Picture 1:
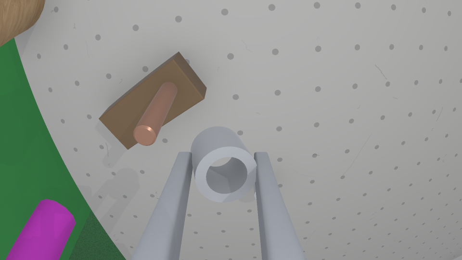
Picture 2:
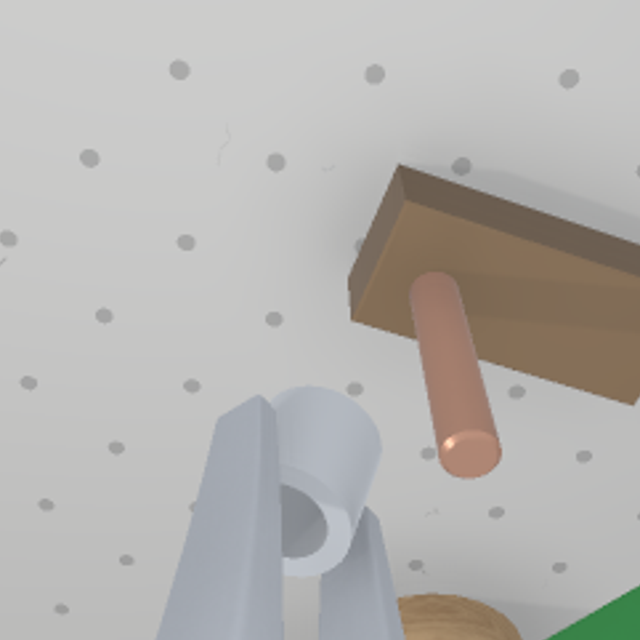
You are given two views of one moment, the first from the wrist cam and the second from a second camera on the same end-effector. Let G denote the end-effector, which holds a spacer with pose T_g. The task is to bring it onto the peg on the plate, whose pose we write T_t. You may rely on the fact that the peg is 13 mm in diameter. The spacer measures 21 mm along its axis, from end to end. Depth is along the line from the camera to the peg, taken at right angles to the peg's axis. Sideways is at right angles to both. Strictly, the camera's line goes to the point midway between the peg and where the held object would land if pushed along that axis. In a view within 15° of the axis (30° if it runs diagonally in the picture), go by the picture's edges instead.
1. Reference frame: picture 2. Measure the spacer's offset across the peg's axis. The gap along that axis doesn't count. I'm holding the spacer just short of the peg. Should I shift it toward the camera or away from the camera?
I should shift it away from the camera.
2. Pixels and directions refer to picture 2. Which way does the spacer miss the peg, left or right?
left
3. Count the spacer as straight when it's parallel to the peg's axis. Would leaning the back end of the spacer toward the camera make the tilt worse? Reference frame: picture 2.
Yes
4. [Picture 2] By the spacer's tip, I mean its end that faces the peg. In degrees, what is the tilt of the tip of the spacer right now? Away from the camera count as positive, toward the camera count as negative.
+6°
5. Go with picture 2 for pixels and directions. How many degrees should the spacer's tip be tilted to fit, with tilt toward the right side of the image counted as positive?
-16°
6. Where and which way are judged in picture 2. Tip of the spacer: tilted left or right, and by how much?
Right by 16°
